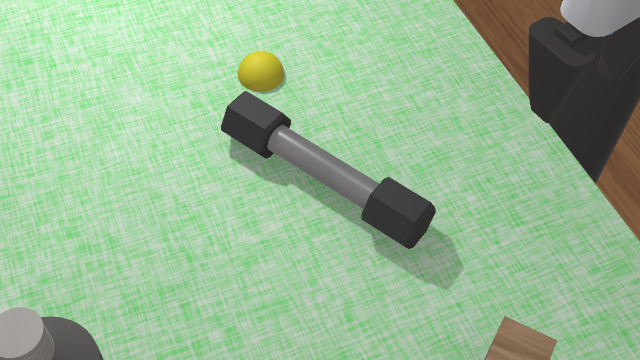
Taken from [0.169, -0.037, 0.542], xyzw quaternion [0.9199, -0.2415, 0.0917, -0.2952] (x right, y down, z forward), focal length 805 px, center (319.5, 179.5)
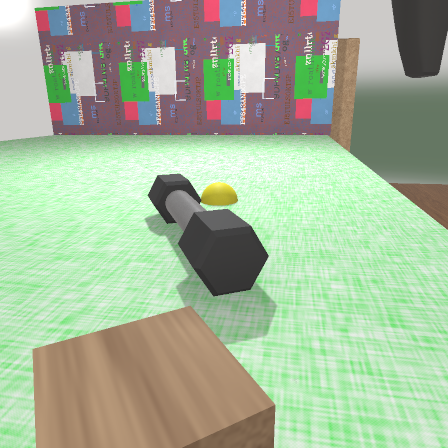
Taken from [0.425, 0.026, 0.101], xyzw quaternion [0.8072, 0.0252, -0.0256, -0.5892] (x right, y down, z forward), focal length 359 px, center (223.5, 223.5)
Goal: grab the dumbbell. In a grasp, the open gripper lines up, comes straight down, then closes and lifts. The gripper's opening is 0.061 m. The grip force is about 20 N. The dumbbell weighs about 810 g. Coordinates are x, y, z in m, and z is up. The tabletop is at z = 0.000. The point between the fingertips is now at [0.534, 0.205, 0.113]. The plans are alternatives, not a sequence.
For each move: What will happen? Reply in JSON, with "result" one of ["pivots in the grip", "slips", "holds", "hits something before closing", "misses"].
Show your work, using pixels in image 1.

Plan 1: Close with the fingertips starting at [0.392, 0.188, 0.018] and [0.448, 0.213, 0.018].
Open fingertips: [409, 261] and [451, 208]
Their height above the table: 0.018 m
Way in: clear.
The fingers overlap it by 0.019 m from their tips.
They meet a corner or a slope.
That's too steep for friction to hold.
Answer: {"result": "slips"}

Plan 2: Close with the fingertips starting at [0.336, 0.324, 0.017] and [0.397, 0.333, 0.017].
Open fingertips: [260, 164] and [318, 130]
Their height above the table: 0.017 m
Way in: clear.
The fingers overlap it by 0.015 m from their tips.
Width at the pads: 0.029 m
Once gripped, the pads press on it about 10° from head-on.
Weight: about 810 g
Center of mass: [324, 167], 0.037 m horizontally from the middle of where it's gripped
That's more twist than the pads can resist.
Answer: {"result": "pivots in the grip"}

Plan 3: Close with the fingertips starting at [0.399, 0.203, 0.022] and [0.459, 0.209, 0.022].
Open fingertips: [406, 240] and [466, 203]
Their height above the table: 0.022 m
Way in: a finger hits the dumbbell at [402, 231].
Answer: {"result": "hits something before closing"}

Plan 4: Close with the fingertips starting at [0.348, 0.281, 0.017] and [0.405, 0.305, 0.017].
Open fingertips: [298, 196] and [344, 149]
Their height above the table: 0.017 m
Way in: clear.
The fingers overlap it by 0.014 m from their tips.
Width at the pads: 0.023 m
Once gripped, the pads press on it head-on.
Weight: about 810 g
Center of mass: [324, 167], 0.001 m horizontally from the middle of where it's gripped
The pads can hold that.
Answer: {"result": "holds"}

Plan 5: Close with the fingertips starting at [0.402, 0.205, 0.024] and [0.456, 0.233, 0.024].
Open fingertips: [409, 235] and [446, 181]
Their height above the table: 0.024 m
Way in: a finger hits the dumbbell at [411, 229].
Answer: {"result": "hits something before closing"}
